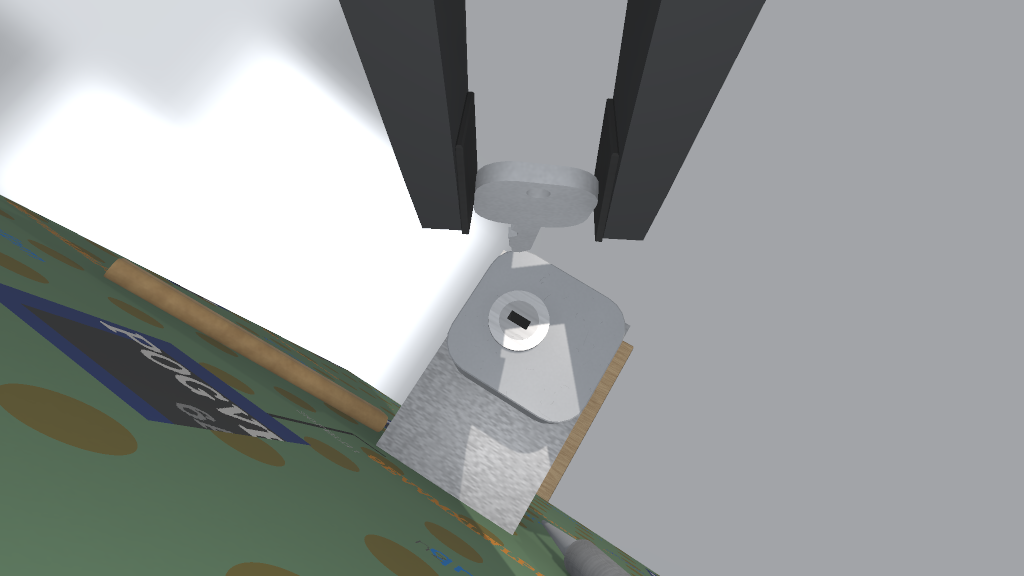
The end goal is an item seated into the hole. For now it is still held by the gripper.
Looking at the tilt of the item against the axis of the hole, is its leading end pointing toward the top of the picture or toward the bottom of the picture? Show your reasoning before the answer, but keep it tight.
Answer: Leading end at [516, 247]
30 mm back along its center line: [533, 200]
If it were straight, that would be at [524, 192]
The difference has a component of 7.7 px toward the bottom of the picture
At about 5.19 px/mm, that's 7.7 / 5.19 = 1.5 mm
Its tail end leans asin(1.5 / 30) = 3° that way, so its leading end points toward the top of the picture
Final answer: Up

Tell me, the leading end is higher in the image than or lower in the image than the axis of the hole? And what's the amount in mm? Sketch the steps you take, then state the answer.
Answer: Leading end at [516, 247], hole at [519, 320]
Gap along the axis ≈ 41.1 mm
Pushed straight in, it lands at [509, 290]
Its miss has a component of 29.1 px toward the top of the picture
Scale that way ≈ 3.22 px/mm
Offset = 29.1 / 3.22 = 9.0 mm
Final answer: Higher, 9.0 mm

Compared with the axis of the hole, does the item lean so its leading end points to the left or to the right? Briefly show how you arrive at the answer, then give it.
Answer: Leading end at [516, 247]
30 mm back along its center line: [533, 200]
If it were straight, that would be at [524, 192]
The difference has a component of 8.9 px to the right
At about 5.6 px/mm, that's 8.9 / 5.6 = 1.6 mm
Its tail end leans asin(1.6 / 30) = 3° that way, so its leading end points to the left
Final answer: Left

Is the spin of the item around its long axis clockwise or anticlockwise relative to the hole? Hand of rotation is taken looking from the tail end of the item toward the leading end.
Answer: Anticlockwise

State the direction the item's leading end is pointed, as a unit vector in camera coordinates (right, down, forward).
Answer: [-0.09, 0.20, 0.97]
